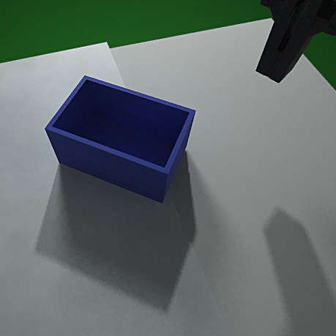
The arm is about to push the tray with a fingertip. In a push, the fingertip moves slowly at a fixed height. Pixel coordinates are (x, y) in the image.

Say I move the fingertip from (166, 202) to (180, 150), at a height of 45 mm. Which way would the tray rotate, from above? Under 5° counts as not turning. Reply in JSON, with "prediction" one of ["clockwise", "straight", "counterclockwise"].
{"prediction": "counterclockwise"}
